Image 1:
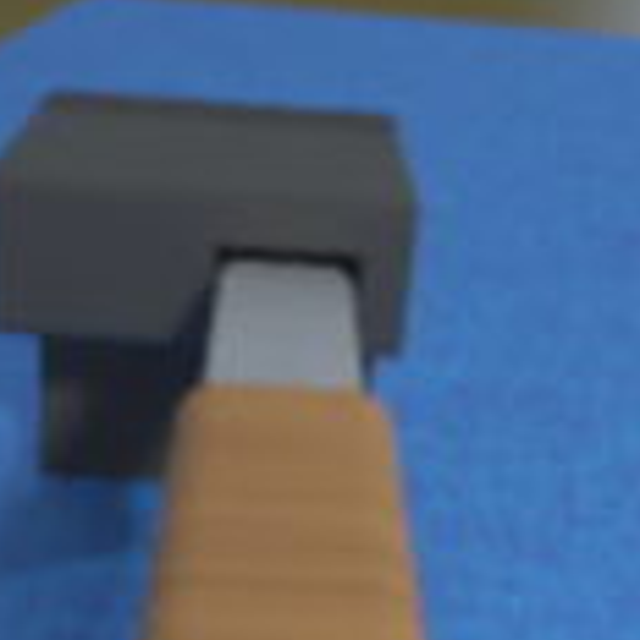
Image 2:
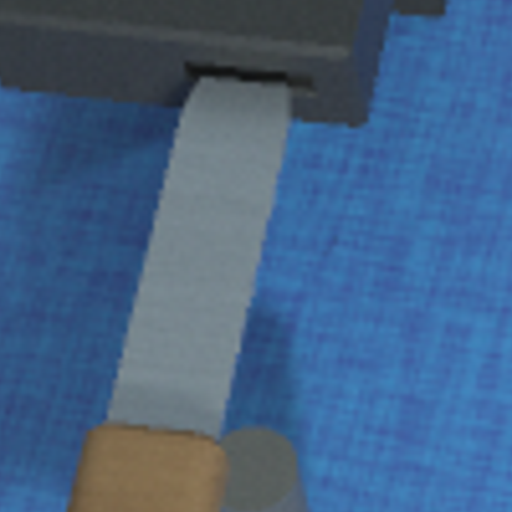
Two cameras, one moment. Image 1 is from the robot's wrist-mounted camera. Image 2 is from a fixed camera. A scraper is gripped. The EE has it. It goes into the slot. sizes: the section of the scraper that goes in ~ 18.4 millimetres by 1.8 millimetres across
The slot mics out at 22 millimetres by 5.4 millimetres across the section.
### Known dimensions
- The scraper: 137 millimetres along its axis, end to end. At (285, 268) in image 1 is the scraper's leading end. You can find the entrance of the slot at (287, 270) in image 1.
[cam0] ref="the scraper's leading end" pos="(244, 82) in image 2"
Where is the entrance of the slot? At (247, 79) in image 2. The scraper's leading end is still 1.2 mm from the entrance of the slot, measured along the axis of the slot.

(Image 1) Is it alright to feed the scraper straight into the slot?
Yes. It's lined up and straight, so guide it straight in.
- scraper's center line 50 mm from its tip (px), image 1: (283, 381)
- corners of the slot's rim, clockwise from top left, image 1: (215, 247), (361, 257), (357, 292), (213, 282)
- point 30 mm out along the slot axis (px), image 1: (285, 332)
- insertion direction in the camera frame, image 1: [0.01, -0.46, 0.89]
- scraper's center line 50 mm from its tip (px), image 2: (184, 340)
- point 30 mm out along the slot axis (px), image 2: (212, 231)
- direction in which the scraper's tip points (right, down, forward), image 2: [0.14, -0.85, 0.51]
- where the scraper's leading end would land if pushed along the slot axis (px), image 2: (246, 76)
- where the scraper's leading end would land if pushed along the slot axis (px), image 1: (285, 266)
